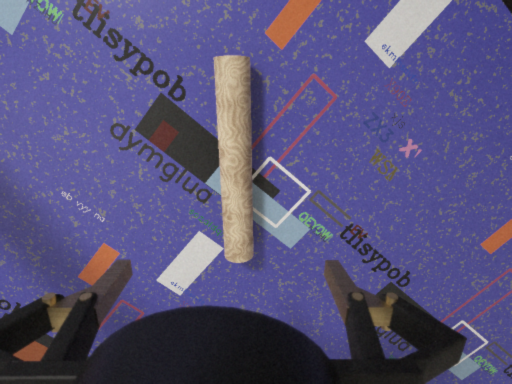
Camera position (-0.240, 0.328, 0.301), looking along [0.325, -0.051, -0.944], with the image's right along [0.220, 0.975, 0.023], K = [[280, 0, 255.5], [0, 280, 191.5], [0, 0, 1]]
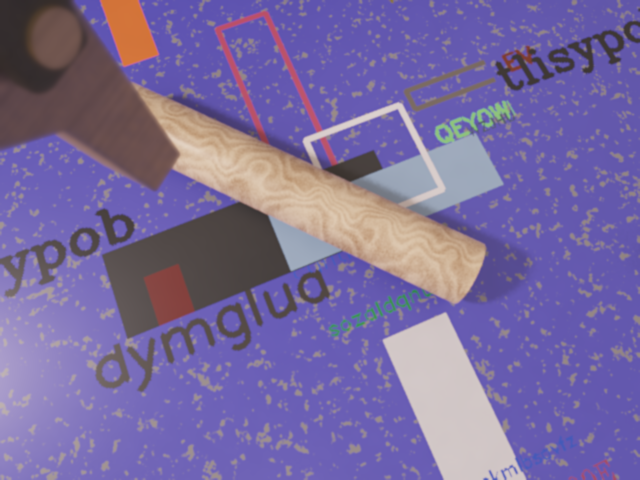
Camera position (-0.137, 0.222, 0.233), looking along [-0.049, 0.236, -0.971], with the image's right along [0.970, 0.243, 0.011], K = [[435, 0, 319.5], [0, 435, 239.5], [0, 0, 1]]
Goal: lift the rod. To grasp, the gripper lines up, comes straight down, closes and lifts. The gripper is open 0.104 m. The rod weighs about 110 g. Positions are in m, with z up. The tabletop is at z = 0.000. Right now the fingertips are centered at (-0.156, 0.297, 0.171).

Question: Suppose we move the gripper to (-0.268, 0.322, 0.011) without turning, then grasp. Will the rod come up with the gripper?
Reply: Yes.

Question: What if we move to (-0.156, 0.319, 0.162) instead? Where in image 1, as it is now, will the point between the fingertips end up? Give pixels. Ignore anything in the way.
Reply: (268, 250)

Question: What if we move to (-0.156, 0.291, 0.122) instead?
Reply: (225, 228)
